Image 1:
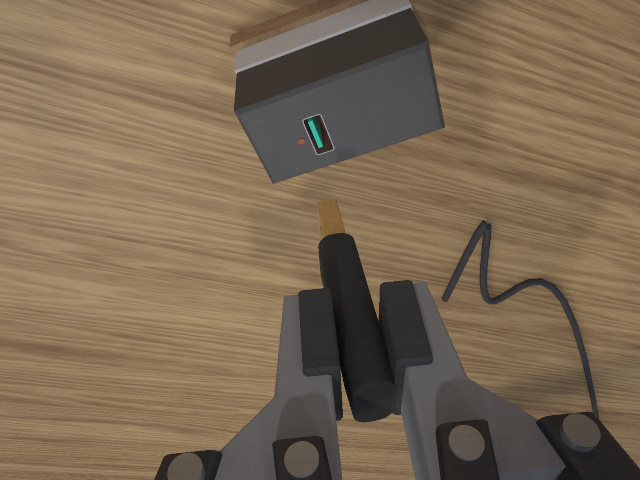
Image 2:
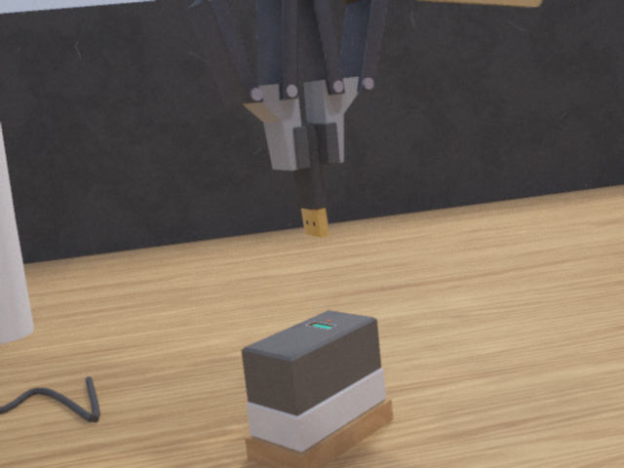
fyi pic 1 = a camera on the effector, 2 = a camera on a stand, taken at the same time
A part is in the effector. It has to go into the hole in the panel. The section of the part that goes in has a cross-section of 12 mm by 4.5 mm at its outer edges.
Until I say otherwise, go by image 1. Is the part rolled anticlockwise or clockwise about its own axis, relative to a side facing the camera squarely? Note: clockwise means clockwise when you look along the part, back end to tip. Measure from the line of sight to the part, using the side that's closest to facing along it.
Clockwise

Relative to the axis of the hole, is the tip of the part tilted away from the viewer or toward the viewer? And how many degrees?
Away, 1 deg

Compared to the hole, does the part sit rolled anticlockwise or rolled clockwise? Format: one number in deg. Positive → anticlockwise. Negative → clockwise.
-16

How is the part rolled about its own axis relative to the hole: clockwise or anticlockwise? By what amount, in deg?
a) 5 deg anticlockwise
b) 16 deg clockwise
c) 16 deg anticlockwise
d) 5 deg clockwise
b

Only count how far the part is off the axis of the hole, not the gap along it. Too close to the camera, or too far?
Too close.

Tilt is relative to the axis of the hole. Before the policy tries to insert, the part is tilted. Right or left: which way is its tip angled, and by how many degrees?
Left, 4 degrees
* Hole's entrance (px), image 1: x=318, y=135
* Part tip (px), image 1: x=327, y=219
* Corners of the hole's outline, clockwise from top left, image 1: x=302, y=120, x=320, y=114, x=333, y=149, x=317, y=154
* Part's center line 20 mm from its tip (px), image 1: x=343, y=284
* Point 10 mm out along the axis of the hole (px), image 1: x=321, y=155
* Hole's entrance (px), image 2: x=320, y=325
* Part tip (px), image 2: x=317, y=234
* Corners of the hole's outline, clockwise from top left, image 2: x=305, y=325, x=313, y=321, x=336, y=325, x=328, y=329
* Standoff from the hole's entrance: 40.0 mm
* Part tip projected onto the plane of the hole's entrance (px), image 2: x=326, y=326
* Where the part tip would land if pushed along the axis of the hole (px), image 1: x=315, y=125
